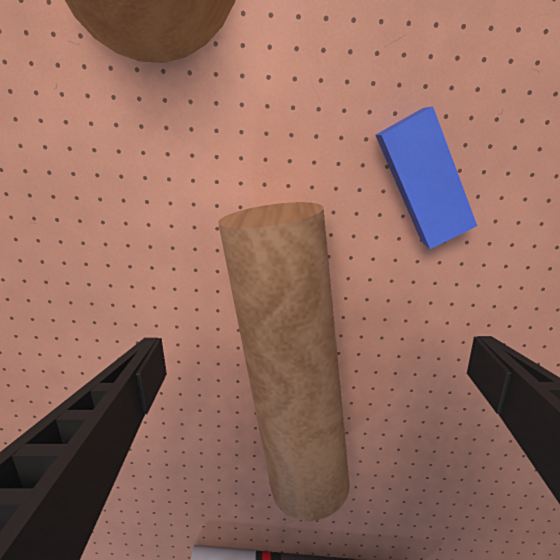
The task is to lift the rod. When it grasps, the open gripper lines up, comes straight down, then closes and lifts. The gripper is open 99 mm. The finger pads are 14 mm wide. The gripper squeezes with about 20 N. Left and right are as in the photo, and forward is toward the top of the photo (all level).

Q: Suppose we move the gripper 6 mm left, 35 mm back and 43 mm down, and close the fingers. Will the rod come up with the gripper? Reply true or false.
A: true
